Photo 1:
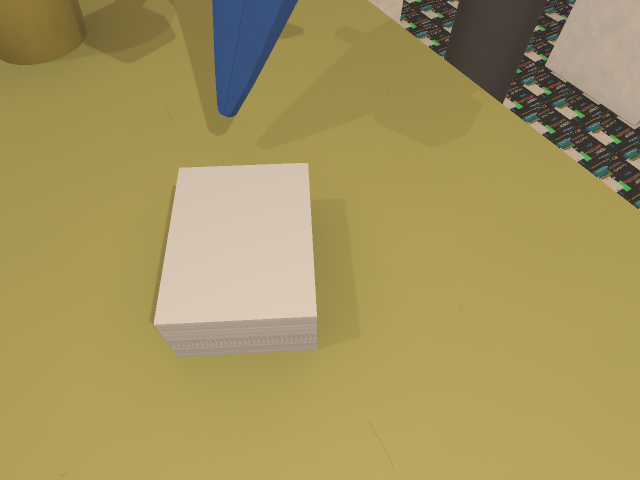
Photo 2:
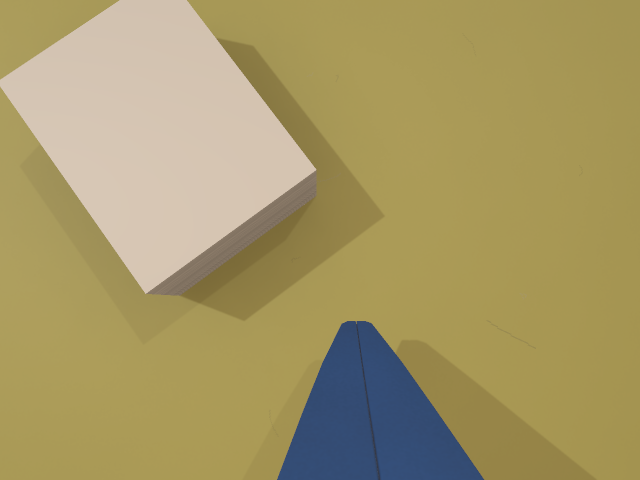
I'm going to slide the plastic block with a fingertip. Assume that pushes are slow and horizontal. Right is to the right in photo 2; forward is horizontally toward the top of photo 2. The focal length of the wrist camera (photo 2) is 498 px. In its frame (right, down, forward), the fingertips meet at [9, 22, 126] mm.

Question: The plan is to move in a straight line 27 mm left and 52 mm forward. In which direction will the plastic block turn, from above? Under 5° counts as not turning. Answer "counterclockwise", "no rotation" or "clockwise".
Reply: counterclockwise
